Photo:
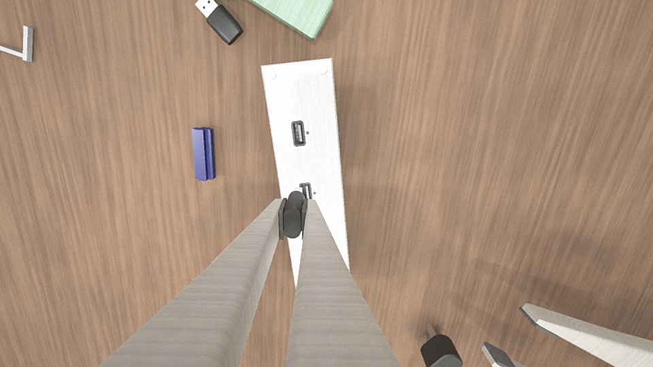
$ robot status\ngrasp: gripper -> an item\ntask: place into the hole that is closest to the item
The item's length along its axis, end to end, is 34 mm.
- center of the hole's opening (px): (306, 193)
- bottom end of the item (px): (298, 197)
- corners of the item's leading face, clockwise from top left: (294, 187), (302, 187), (302, 206), (294, 206)
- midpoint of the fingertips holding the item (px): (295, 211)
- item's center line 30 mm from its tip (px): (293, 220)
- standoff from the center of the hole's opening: 1.50 cm
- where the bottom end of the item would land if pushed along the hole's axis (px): (300, 188)
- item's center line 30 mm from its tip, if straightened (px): (293, 220)
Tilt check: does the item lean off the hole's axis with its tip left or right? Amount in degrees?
0°
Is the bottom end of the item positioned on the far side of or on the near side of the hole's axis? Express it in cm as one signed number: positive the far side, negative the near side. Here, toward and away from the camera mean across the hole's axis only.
-0.28
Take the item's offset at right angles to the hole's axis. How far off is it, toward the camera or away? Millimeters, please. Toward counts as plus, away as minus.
+2.8 mm
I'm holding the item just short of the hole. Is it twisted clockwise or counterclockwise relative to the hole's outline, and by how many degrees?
Clockwise, 7 degrees.
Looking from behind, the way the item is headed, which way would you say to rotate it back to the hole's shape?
Counterclockwise.
